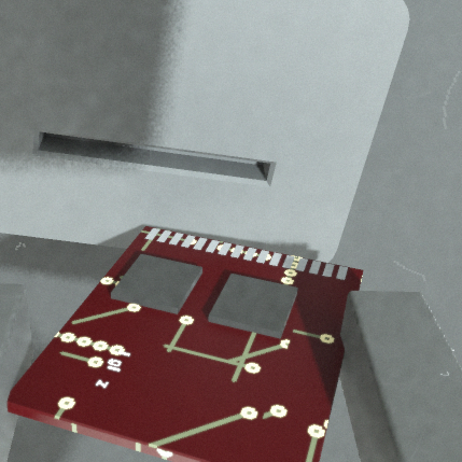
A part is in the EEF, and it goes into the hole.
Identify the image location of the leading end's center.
[249, 250]
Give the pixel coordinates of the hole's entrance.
[154, 158]
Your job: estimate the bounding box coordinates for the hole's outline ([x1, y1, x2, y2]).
[37, 133, 271, 183]
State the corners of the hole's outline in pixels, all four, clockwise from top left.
[38, 133], [271, 165], [266, 183], [37, 152]
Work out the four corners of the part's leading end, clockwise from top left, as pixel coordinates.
[146, 225], [363, 269], [362, 278], [146, 233]
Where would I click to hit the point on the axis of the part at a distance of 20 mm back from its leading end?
[211, 323]
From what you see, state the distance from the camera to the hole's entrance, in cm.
11.2 cm
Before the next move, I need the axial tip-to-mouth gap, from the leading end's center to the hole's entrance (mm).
7.2
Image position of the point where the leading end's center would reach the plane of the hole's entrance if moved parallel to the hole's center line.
[246, 225]
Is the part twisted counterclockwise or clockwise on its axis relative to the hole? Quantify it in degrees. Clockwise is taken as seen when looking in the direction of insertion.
7.5° counterclockwise
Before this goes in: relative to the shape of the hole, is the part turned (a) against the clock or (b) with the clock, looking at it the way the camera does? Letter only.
a
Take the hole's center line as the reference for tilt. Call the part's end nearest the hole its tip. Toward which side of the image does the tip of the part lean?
Right
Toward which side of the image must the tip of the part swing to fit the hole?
Left
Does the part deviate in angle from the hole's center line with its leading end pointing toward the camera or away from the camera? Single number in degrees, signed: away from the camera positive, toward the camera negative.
5.2
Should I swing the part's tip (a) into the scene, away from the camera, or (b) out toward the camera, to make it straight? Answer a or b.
b
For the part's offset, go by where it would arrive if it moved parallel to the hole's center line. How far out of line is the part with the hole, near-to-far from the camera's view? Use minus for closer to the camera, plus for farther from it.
+13.2 mm
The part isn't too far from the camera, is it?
Yes, it is.
